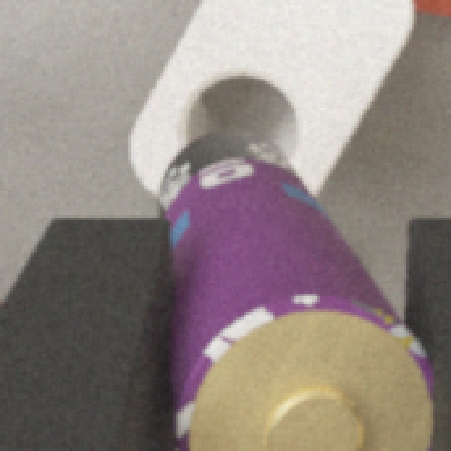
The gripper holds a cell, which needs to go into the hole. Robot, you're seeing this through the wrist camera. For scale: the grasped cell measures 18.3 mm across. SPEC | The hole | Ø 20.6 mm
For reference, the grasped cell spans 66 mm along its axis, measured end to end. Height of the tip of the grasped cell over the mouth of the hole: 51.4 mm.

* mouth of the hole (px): [242, 132]
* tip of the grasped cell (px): [229, 198]
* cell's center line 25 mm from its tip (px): [249, 255]
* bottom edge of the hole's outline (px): [242, 188]
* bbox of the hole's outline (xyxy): [185, 76, 299, 188]
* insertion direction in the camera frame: [-0.03, -0.16, 0.99]
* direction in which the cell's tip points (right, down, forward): [-0.14, -0.12, 0.98]
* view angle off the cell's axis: 15°
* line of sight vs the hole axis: 12°
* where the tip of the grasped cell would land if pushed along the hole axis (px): [238, 118]
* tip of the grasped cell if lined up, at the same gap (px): [234, 218]
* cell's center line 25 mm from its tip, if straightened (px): [221, 265]
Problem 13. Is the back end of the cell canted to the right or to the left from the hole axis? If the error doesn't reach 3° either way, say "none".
right
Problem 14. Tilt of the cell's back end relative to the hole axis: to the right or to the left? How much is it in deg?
7° right
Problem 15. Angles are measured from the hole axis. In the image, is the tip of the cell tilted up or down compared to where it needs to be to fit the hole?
down
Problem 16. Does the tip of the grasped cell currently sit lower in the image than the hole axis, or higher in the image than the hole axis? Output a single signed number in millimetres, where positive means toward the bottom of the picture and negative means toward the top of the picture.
-3
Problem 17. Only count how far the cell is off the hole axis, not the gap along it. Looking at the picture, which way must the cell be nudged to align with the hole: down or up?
Down
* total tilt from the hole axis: 7°
